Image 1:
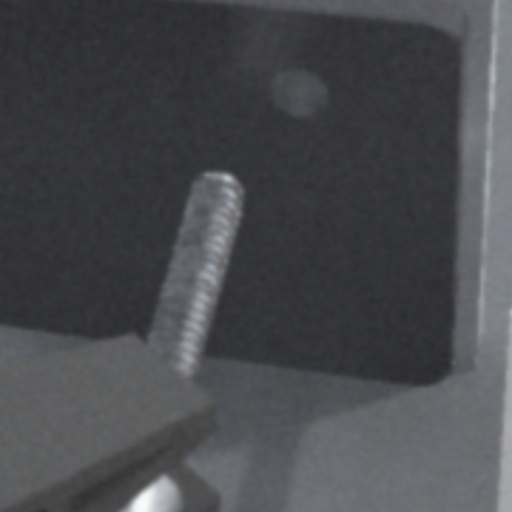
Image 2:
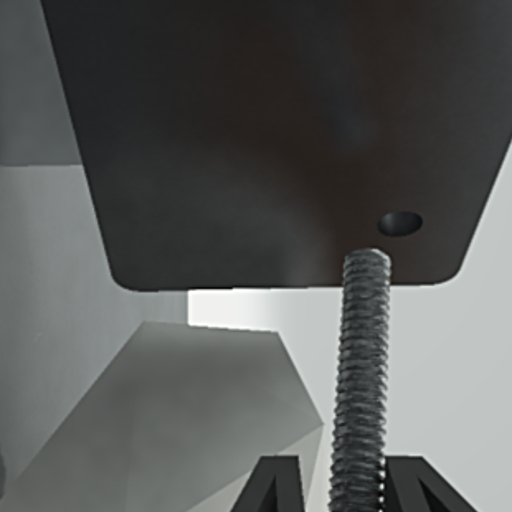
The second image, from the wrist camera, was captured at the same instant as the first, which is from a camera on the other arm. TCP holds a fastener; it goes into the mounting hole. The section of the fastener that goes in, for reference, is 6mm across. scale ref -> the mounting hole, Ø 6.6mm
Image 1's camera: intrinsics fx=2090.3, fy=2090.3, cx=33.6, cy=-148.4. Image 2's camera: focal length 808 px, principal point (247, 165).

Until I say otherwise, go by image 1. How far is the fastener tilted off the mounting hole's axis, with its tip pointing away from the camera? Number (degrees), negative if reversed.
-9
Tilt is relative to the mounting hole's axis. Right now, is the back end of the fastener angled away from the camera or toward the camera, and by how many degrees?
Away from the camera, 9 degrees
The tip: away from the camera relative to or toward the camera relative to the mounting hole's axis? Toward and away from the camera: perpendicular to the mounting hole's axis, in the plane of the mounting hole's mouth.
away
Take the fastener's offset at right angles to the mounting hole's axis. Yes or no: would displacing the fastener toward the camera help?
Yes
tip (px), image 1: (219, 189)
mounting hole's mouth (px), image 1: (298, 93)
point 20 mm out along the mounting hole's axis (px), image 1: (266, 208)
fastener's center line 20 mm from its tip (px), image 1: (178, 334)
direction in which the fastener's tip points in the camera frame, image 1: [0.27, -0.64, 0.72]
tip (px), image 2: (367, 260)
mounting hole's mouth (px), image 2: (399, 224)
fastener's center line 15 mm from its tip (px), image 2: (362, 368)
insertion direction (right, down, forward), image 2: [-0.03, -0.78, 0.62]
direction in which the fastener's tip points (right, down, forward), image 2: [0.13, -0.77, 0.63]
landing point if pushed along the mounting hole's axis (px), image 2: (358, 195)
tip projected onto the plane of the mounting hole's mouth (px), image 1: (236, 132)
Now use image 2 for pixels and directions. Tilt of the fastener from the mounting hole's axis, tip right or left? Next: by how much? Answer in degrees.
9° right
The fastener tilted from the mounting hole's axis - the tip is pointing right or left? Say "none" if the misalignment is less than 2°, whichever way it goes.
right
